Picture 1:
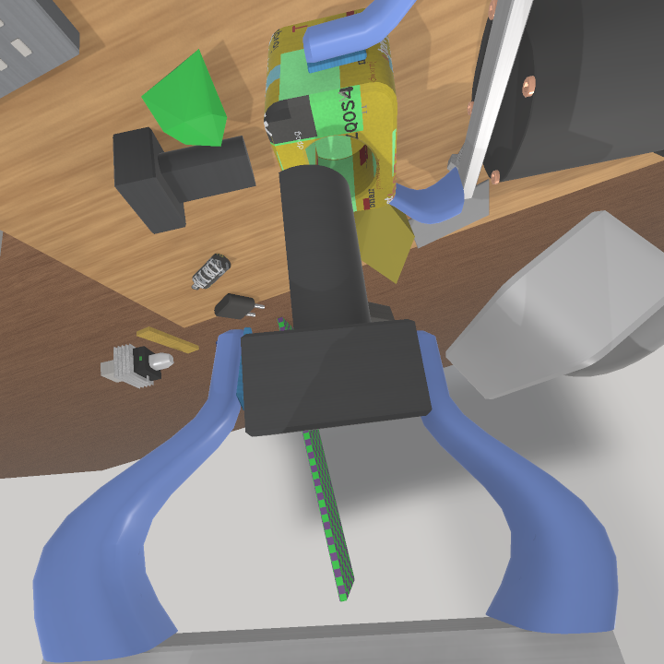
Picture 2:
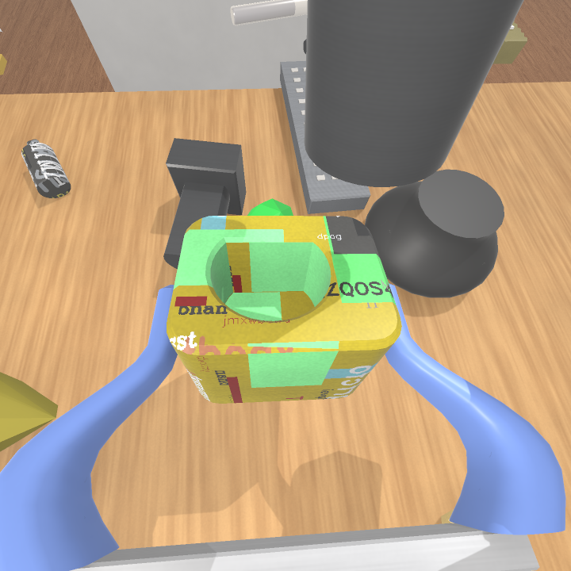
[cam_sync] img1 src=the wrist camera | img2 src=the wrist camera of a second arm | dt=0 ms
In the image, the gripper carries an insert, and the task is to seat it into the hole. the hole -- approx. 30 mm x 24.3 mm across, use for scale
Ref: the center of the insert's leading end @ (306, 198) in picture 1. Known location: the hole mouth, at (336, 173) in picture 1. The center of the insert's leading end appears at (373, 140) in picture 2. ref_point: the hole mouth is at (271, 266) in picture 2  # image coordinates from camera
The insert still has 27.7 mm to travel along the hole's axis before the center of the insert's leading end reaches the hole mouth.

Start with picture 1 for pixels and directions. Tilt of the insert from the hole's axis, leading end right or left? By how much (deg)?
Left, 5.6°
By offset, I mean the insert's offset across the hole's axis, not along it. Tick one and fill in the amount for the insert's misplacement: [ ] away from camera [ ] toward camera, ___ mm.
Toward camera, 17 mm
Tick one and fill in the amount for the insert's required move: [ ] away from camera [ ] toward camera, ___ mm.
Away from camera, 17 mm
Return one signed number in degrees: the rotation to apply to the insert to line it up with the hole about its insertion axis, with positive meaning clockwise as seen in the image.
-13.8
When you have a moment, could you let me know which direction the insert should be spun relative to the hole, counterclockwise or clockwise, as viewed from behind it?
Counterclockwise
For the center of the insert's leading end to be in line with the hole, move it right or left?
Right
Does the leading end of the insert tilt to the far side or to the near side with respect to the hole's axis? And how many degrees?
Near side, 5.0°
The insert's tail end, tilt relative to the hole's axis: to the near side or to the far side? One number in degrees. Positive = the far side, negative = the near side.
5.0
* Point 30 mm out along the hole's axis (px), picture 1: (339, 240)
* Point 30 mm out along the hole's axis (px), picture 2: (275, 145)
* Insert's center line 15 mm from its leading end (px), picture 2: (397, 40)
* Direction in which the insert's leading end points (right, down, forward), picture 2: [0.05, 0.52, 0.86]
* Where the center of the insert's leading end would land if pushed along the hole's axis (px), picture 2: (341, 245)
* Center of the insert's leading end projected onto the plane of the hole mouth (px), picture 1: (306, 131)
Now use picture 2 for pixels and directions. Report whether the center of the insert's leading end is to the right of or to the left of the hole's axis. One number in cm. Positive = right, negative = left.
1.7
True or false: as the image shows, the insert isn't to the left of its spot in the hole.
True
